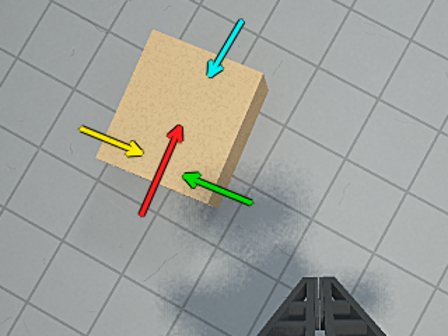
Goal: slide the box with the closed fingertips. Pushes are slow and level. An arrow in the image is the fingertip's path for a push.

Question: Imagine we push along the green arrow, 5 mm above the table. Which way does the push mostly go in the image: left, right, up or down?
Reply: left

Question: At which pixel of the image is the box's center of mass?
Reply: (186, 122)

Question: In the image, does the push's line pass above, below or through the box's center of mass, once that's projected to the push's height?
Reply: Below it

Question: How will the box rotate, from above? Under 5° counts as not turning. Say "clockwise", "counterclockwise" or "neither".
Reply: clockwise
